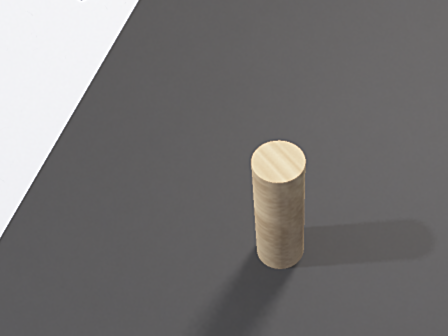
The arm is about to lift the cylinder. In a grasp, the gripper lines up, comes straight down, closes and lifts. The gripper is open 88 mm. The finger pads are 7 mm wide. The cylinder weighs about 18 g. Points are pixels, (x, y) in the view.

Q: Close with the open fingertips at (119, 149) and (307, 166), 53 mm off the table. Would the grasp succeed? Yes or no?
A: No
